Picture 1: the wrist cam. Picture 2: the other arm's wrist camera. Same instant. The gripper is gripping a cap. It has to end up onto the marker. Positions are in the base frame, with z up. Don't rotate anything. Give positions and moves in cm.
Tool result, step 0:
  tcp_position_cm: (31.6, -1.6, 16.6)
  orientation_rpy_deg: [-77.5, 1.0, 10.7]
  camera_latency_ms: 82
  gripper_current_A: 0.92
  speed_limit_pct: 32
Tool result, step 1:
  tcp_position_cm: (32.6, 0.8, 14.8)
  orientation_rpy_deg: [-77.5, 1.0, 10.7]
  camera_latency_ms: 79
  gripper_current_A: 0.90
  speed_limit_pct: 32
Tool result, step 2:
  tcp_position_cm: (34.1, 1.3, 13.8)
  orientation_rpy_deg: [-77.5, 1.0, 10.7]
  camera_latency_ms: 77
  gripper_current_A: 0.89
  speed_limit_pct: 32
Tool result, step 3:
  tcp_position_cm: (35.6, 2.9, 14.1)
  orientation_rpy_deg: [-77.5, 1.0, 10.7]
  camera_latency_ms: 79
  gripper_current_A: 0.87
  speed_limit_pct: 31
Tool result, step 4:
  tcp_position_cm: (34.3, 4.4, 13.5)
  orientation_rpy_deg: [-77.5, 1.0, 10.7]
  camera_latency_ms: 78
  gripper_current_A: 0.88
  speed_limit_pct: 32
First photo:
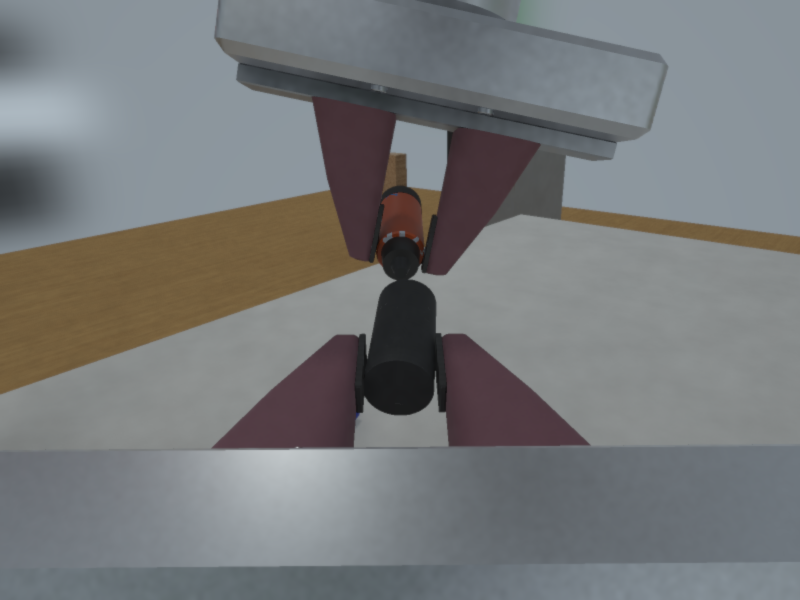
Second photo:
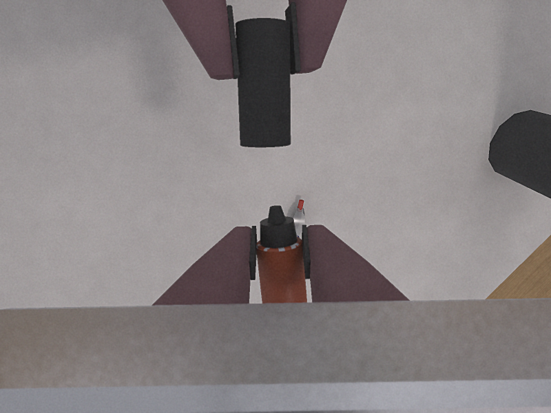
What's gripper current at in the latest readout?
0.88 A
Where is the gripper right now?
(34.3, 4.4, 13.5)
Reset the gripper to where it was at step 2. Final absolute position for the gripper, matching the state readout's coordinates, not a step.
(34.1, 1.3, 13.8)
